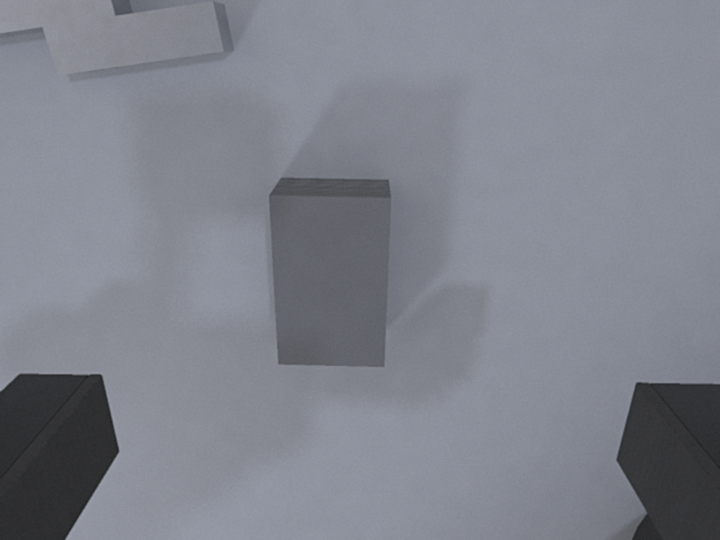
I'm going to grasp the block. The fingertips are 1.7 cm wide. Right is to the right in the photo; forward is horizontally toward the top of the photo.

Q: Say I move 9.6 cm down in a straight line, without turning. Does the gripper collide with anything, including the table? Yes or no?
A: Yes
